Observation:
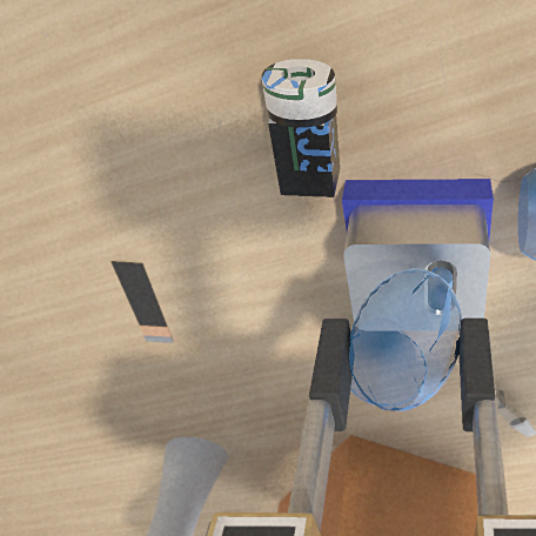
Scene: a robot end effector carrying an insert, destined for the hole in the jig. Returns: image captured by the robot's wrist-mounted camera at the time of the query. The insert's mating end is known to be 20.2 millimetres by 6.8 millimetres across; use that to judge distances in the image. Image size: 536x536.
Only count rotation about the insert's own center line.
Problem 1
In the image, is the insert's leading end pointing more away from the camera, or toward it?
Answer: away

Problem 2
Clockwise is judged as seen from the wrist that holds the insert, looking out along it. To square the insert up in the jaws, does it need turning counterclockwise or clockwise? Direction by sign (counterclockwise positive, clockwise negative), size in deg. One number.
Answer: +3.8

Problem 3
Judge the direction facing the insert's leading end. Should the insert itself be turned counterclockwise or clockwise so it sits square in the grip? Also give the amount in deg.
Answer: 3.8° clockwise
